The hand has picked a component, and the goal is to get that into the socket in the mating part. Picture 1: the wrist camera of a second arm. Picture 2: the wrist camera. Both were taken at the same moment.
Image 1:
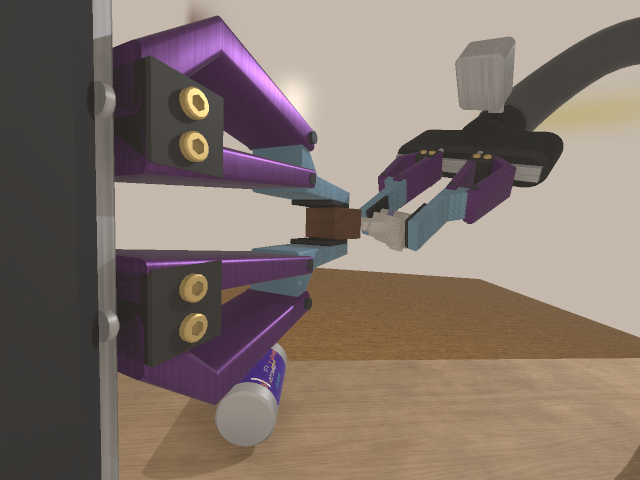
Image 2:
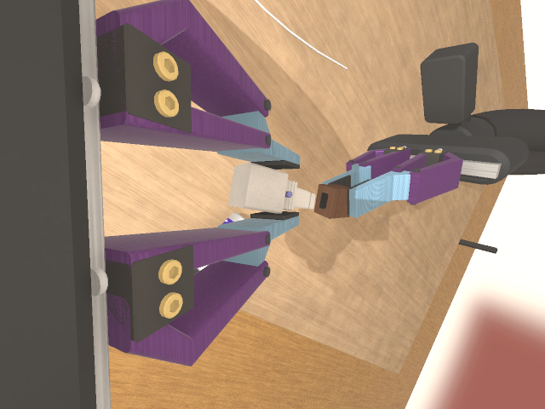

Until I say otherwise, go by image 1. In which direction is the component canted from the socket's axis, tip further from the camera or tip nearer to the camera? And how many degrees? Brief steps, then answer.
Tip at (357, 223)
30 mm back along its center line: (386, 227)
If it were straight, that would be at (380, 224)
The difference has a component of 6.4 px nearer to the camera
At about 1.22 px/mm, that's 6.4 / 1.22 = 5.2 mm
Its back end leans asin(5.2 / 30) = 10° that way, so its tip points further from the camera
Final answer: further, 10°
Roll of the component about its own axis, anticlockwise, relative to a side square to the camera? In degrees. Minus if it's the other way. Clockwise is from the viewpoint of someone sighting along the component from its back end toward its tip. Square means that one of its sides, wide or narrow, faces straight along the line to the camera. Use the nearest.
9
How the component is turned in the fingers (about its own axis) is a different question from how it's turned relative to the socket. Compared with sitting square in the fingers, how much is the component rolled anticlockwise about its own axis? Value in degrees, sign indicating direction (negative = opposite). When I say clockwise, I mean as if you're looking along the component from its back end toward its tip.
0
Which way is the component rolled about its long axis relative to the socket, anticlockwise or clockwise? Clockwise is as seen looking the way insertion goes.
anticlockwise
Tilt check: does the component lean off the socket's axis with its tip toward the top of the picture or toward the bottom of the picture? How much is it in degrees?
up, 4°
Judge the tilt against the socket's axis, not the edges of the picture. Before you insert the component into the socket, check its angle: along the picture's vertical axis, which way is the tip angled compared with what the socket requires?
Up
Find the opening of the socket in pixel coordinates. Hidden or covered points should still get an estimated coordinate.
(345, 223)
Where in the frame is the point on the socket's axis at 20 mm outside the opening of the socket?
(363, 224)
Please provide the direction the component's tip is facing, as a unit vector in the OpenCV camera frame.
[-0.80, -0.05, -0.60]
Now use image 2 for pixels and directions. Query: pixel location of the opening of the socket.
(323, 201)
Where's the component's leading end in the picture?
(312, 201)
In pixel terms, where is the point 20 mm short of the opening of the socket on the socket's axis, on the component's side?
(303, 201)
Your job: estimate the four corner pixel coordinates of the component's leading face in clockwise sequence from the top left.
(310, 194), (315, 194), (313, 209), (308, 208)
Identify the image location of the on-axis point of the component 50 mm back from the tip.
(252, 188)
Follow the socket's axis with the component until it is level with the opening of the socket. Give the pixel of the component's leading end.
(323, 201)
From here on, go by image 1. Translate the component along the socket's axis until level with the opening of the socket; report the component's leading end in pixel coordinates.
(345, 223)
